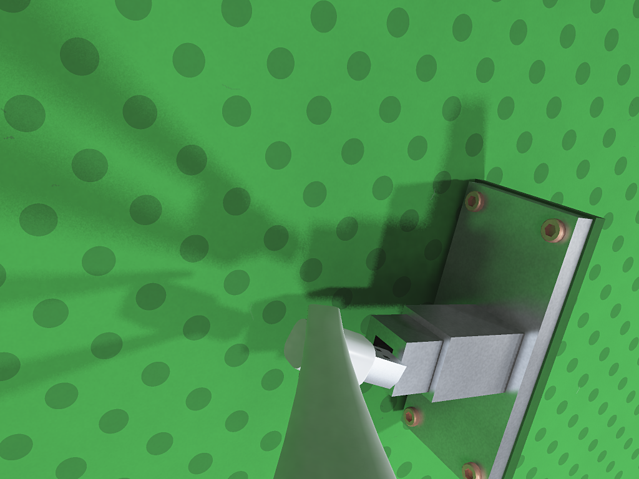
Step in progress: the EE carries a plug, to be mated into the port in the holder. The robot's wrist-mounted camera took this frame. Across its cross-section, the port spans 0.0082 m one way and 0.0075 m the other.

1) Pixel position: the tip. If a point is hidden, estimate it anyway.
(391, 370)
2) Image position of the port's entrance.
(380, 354)
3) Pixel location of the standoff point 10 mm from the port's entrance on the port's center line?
(350, 356)
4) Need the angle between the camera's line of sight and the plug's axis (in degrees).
45
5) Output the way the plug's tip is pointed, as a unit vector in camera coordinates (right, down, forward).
[0.76, 0.34, 0.56]
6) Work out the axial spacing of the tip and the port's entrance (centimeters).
0.3
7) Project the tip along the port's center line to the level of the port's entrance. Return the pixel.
(399, 370)
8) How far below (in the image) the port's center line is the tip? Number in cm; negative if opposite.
0.4
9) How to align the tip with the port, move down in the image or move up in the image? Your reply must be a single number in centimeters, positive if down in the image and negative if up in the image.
-0.4
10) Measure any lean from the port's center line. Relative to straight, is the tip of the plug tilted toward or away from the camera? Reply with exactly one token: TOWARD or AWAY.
AWAY
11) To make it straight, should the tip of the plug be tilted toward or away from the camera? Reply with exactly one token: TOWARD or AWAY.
TOWARD
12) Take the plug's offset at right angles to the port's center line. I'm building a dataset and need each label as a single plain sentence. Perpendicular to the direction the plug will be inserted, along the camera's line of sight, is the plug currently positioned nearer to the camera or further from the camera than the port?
It is positioned nearer to the camera.
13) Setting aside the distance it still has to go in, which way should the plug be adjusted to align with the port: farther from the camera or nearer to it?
Farther
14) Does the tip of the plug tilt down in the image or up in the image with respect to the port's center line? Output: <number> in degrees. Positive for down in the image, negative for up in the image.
15
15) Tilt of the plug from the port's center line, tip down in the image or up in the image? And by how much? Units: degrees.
15° down
